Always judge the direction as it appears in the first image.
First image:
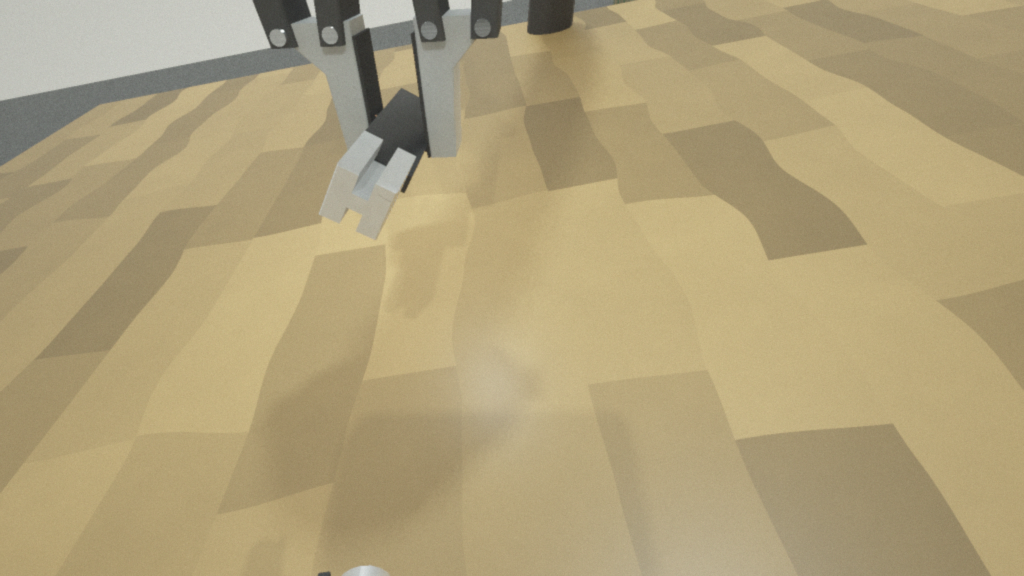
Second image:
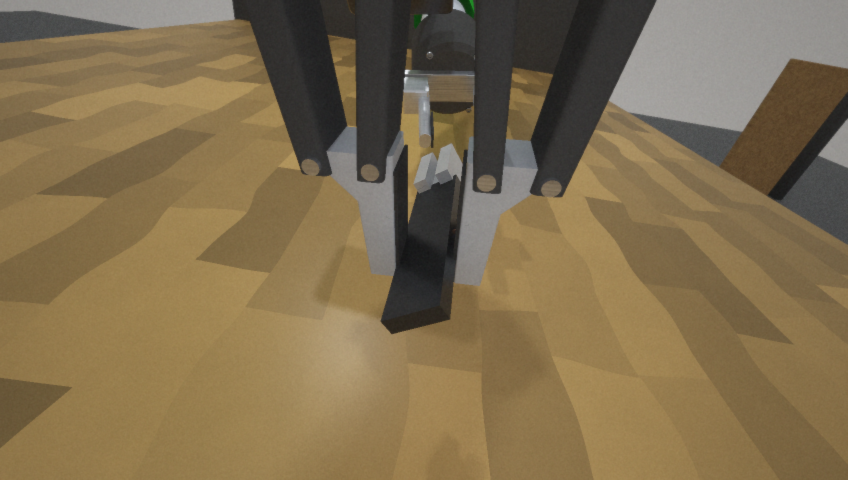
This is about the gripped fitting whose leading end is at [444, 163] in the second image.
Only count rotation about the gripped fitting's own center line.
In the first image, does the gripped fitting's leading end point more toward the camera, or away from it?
toward
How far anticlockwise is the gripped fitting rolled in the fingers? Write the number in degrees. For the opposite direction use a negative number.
-31.0
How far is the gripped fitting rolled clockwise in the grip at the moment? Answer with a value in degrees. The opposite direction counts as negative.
31.0
